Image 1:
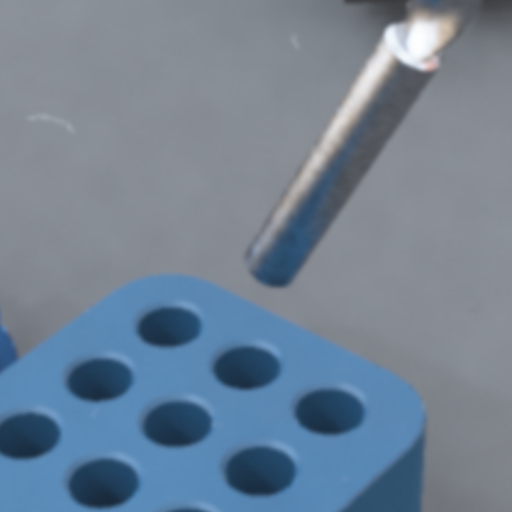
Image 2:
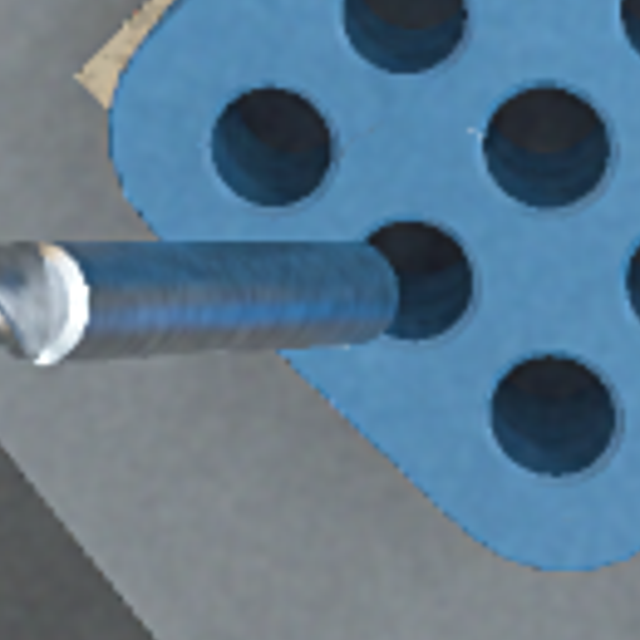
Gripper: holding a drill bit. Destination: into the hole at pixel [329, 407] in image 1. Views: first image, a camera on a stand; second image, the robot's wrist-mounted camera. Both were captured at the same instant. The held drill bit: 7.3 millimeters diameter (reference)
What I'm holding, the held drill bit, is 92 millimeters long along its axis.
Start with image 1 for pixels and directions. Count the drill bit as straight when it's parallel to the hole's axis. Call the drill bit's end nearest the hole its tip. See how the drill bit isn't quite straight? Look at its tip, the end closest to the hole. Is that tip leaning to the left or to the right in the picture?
Left
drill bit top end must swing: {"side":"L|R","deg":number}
{"side":"L","deg":25}
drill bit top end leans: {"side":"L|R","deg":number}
{"side":"R","deg":25}
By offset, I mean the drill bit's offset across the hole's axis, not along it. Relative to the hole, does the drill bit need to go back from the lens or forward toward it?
Forward toward the lens, 5.7 mm.
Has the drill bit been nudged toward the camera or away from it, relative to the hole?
Away from it
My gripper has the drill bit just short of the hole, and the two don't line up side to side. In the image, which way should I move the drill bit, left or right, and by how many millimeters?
Right, 8.0 mm
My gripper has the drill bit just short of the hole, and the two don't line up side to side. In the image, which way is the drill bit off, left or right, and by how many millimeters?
Left, 8.0 mm
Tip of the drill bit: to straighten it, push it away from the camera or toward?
Toward
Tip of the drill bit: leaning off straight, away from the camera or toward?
Away
